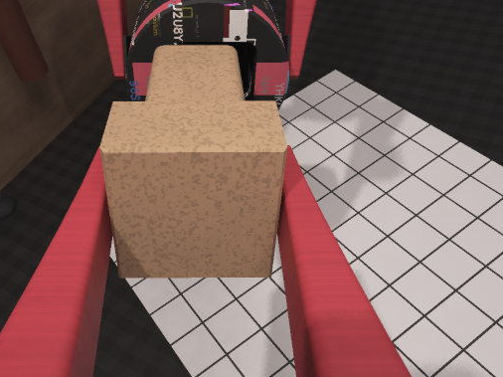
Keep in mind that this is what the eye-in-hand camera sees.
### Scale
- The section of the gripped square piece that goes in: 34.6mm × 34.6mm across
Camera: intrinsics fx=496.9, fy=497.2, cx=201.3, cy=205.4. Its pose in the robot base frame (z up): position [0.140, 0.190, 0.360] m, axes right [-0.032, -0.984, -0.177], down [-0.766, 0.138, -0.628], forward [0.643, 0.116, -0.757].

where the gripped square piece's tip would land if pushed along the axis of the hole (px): x=196, y=76

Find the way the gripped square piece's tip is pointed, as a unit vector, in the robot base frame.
[0.98, 0.01, -0.20]
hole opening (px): x=214, y=81
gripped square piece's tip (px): x=195, y=85
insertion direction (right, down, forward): [-0.01, -0.67, 0.75]

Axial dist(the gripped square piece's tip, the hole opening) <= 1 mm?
no

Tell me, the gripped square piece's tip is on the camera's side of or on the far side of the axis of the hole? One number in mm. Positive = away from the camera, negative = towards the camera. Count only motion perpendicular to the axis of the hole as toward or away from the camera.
-2.4

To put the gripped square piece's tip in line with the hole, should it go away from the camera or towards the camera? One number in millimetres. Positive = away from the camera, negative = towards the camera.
2.4
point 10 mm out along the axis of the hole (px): x=214, y=92

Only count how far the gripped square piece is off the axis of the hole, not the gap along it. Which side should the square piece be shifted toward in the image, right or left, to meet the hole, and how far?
Right, 7.9 mm

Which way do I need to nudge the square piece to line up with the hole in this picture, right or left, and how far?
Right, 7.9 mm

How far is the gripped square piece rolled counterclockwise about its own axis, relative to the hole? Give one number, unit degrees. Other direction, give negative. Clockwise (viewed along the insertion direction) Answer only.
0
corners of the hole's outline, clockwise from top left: x=171, y=41, x=258, y=41, x=252, y=116, x=174, y=117

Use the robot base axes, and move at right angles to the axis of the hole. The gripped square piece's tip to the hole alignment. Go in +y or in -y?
-y

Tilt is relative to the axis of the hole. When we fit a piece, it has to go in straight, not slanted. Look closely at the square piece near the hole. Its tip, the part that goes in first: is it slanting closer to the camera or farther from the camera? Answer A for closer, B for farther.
B

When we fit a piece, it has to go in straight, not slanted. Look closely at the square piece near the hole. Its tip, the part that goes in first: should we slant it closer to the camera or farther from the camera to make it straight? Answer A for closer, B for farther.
A

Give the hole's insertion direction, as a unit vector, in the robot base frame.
[0.99, 0.00, -0.15]
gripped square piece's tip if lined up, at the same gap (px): x=214, y=89
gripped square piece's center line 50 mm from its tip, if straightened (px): x=195, y=153

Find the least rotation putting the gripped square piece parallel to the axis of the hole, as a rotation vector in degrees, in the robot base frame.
[0, -3, -1]

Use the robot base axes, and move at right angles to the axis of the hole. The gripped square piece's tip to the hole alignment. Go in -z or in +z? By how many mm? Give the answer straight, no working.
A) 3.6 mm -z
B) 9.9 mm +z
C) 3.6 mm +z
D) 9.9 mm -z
A
